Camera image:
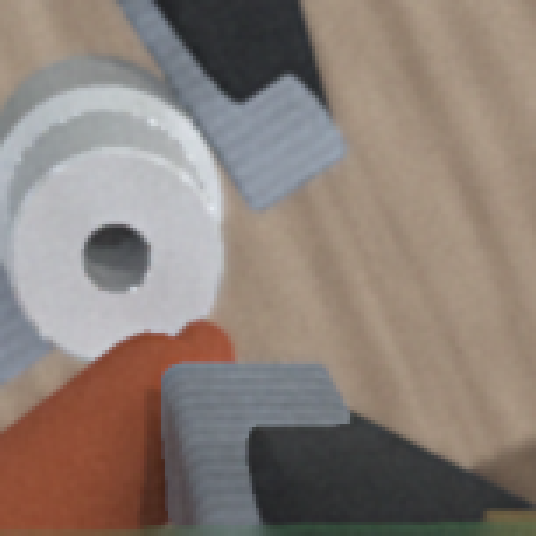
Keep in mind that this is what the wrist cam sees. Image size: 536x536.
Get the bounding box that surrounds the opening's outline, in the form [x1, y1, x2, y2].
[82, 224, 150, 293]

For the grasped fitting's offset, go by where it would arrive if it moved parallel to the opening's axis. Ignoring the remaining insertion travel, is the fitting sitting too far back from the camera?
Yes.

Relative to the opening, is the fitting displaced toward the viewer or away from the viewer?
Away from the viewer

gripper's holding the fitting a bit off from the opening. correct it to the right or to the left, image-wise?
to the left

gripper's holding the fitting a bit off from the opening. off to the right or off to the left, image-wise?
to the right

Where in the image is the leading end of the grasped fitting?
[206, 350]

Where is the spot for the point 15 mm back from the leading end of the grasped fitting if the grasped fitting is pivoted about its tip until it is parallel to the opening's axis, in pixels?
[246, 466]

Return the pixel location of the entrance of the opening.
[116, 258]

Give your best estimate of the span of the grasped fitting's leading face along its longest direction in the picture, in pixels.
68

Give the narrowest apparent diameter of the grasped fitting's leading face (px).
56

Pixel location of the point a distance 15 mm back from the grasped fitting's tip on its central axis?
[117, 445]

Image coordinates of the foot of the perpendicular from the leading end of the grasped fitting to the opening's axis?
[120, 277]

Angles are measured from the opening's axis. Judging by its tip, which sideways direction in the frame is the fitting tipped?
Right

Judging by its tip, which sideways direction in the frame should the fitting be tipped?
Left

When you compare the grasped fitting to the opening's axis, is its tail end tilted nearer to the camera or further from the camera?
Nearer

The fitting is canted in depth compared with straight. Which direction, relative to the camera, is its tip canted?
Away from the camera

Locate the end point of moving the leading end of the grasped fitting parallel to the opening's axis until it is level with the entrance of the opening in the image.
[199, 329]
